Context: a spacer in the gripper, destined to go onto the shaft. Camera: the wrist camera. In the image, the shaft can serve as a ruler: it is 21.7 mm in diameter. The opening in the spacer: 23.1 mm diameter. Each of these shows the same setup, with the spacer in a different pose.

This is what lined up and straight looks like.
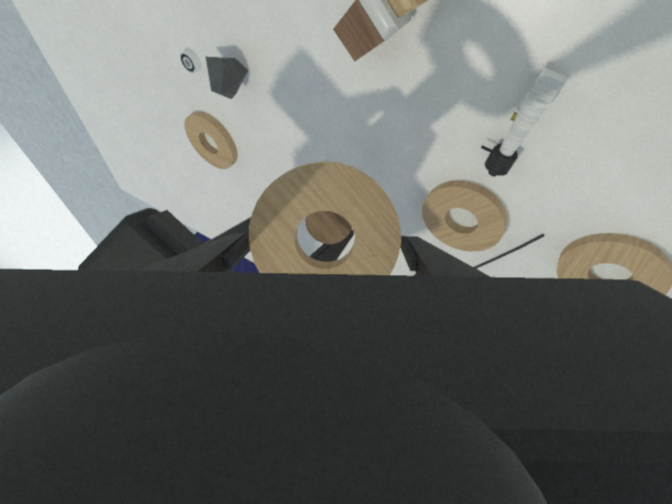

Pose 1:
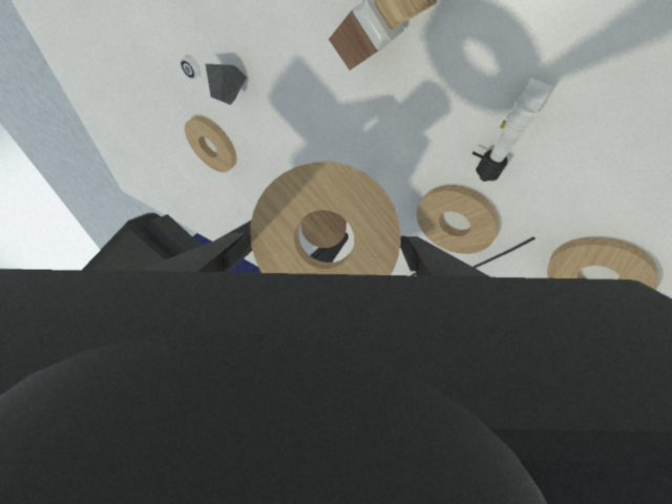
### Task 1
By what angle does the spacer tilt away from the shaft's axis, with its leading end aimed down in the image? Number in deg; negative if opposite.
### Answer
2
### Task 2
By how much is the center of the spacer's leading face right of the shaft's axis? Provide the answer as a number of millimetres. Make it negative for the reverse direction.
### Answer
3
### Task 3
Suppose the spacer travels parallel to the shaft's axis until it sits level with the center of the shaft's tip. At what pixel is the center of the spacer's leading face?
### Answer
(330, 218)

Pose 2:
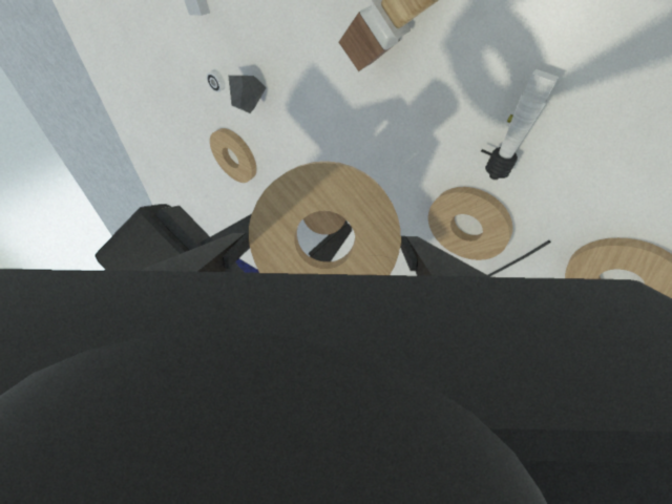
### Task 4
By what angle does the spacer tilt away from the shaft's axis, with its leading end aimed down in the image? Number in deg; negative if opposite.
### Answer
-5
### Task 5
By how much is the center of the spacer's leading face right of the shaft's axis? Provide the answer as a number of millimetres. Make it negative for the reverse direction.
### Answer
5
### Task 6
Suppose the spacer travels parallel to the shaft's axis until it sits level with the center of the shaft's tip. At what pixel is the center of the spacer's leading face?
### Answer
(334, 222)

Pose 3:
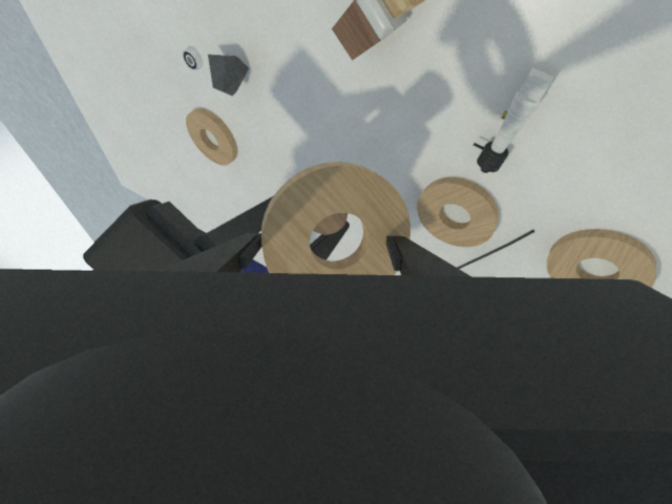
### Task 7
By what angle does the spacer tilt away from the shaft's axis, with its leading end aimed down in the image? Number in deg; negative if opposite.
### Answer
-6
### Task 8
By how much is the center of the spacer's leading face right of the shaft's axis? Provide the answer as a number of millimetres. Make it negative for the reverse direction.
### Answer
6
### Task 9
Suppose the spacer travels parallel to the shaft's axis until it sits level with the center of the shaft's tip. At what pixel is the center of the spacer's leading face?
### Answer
(337, 217)

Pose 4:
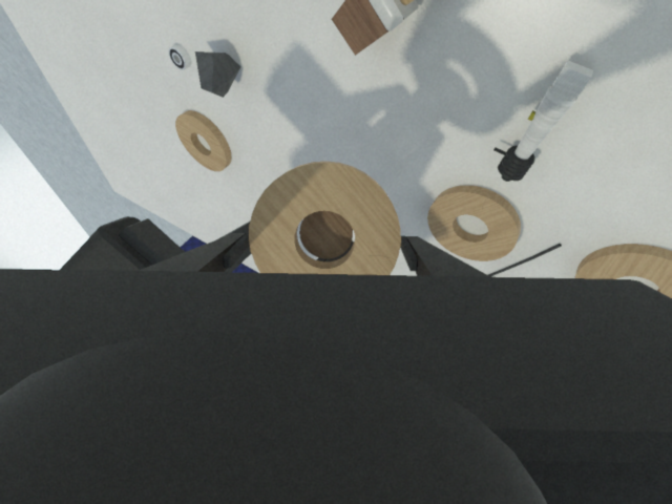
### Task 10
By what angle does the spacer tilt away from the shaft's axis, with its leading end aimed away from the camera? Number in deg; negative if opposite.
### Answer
0
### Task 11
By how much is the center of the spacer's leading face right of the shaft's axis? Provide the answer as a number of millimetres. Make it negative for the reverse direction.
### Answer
0
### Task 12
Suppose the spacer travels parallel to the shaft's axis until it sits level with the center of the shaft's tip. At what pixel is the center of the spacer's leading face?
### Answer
(326, 233)

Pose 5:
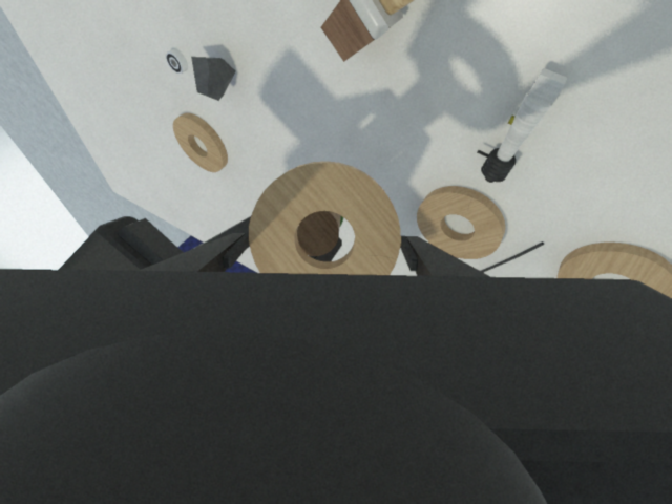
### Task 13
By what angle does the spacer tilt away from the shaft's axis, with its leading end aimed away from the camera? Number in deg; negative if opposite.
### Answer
0
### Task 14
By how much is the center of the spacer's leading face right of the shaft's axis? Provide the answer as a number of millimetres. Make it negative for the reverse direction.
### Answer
5
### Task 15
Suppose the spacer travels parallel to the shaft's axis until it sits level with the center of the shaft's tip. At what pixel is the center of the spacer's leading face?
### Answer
(327, 228)

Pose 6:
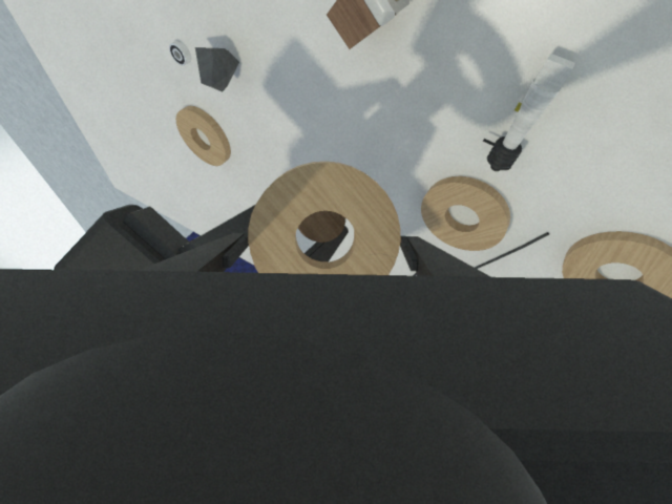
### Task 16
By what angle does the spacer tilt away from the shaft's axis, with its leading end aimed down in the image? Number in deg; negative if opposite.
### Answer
0
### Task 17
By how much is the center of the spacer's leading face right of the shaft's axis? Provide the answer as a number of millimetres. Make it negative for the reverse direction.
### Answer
3
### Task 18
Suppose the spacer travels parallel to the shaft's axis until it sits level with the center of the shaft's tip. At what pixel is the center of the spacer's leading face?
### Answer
(326, 227)

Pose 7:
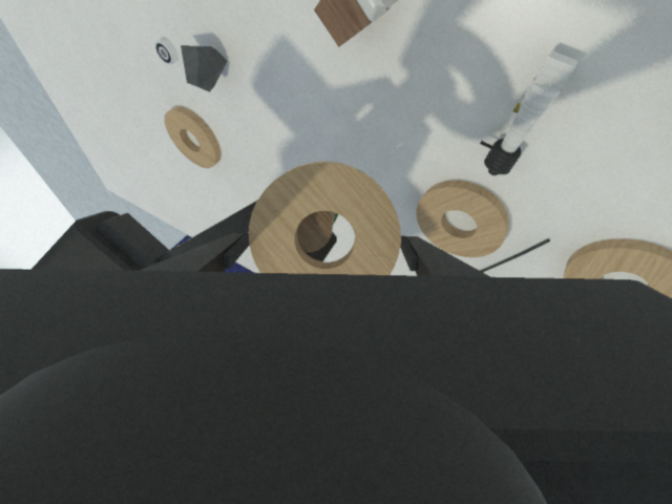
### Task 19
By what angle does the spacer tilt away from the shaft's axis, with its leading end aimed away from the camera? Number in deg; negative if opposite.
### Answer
0
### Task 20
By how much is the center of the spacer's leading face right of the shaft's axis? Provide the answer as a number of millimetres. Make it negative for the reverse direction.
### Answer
9
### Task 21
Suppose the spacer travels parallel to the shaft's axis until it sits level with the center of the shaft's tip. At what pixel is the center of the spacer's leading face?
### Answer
(326, 234)
